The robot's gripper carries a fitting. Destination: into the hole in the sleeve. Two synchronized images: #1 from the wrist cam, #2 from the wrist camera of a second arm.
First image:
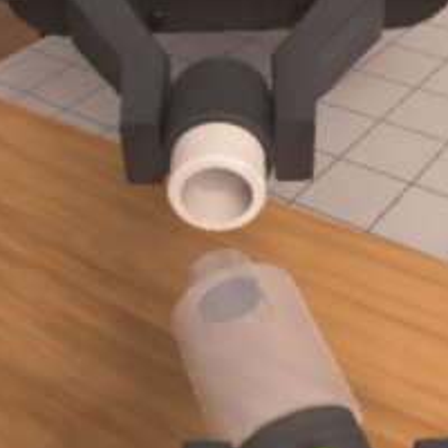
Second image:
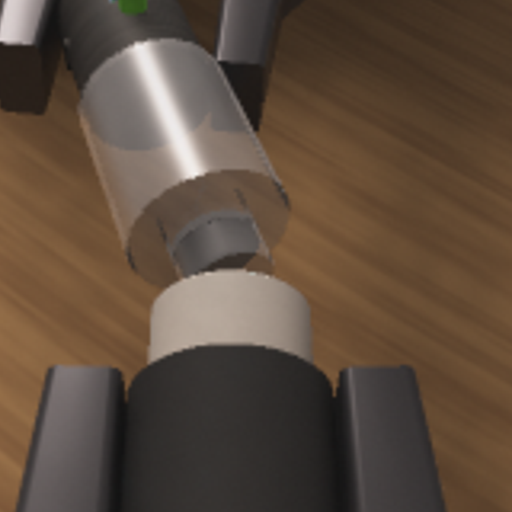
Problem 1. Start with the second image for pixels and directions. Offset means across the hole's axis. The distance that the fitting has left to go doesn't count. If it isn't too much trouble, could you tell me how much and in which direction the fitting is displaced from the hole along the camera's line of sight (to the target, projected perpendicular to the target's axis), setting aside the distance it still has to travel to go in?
6.5 mm away from the camera
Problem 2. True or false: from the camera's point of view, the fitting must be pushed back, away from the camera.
False
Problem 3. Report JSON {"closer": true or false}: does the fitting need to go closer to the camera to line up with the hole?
{"closer": true}
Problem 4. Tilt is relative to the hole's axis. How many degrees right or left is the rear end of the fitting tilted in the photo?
19° left.
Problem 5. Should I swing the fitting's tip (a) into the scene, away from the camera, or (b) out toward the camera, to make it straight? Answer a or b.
a
